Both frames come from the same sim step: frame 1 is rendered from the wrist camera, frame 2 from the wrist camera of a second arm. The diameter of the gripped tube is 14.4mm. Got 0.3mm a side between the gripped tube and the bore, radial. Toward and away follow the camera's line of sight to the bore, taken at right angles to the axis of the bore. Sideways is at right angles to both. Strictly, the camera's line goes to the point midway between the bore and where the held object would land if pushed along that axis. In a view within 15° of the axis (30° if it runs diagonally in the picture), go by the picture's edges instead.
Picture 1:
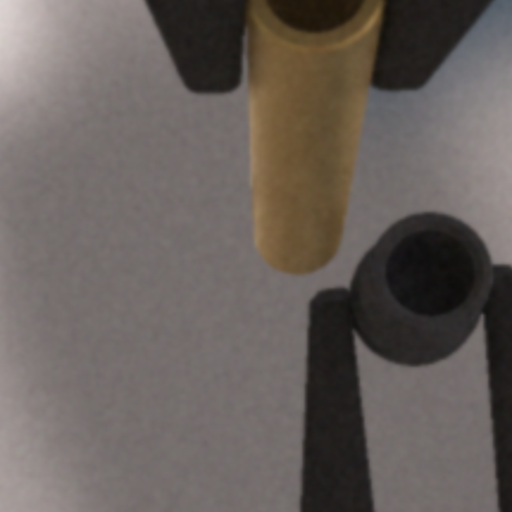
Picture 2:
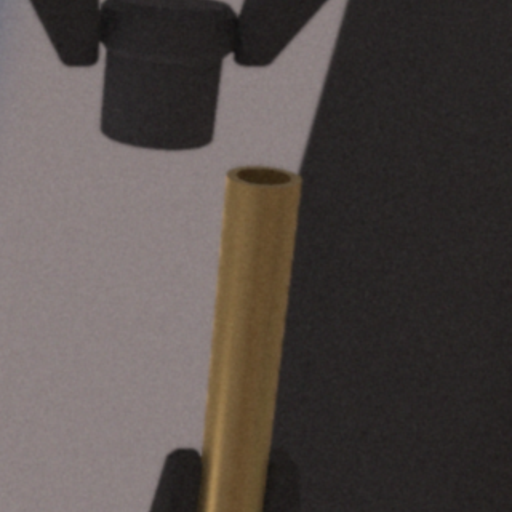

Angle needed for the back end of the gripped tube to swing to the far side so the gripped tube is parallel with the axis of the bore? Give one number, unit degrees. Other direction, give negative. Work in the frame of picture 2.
0
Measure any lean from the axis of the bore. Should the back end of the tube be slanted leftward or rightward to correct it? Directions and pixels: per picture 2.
It should be slanted leftward.
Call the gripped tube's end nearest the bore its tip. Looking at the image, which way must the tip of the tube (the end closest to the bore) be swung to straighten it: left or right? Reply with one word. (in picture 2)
right
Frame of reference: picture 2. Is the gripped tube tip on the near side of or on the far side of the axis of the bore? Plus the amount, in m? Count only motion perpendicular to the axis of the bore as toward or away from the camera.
0.010 m to the far side
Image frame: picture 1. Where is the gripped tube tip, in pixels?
(297, 232)
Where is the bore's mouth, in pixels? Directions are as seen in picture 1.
(431, 271)
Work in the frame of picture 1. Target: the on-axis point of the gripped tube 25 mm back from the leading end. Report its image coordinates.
(301, 184)
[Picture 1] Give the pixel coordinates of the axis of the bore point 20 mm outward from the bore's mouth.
(451, 237)
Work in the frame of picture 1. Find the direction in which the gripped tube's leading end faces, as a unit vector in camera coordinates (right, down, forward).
[0.07, 0.17, 0.98]
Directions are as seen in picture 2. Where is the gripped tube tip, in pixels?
(263, 176)
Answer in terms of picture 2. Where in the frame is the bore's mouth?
(156, 135)
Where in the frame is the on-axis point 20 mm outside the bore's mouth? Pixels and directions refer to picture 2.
(145, 237)
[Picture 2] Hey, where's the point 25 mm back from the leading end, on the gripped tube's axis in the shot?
(251, 294)
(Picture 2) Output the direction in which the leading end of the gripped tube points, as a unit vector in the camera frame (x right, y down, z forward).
[0.03, -0.92, -0.38]
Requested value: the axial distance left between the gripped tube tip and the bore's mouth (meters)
0.008
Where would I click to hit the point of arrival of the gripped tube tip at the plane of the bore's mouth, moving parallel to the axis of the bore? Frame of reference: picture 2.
(270, 133)
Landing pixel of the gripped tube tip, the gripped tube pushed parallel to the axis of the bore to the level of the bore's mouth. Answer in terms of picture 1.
(294, 246)
